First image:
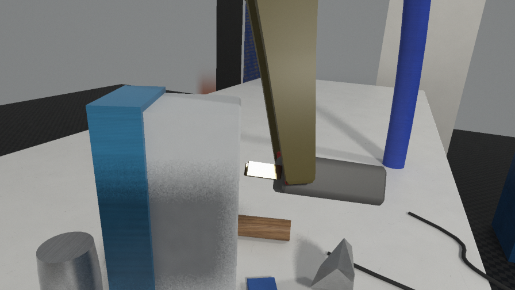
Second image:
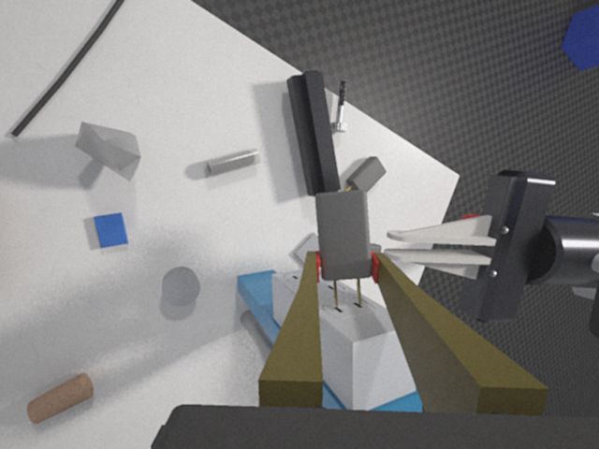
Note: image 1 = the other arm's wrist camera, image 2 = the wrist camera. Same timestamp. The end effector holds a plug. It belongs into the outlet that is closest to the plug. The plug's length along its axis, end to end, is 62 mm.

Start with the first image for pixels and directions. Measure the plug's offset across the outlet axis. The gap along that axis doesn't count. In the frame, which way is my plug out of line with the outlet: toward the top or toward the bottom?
top

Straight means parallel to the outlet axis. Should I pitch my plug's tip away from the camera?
Yes.

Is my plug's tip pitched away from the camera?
No.

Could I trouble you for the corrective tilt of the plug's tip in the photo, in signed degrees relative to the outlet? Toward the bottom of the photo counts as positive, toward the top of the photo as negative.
+6°

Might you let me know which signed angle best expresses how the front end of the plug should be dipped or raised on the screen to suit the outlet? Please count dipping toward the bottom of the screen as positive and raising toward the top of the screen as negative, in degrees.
+6°
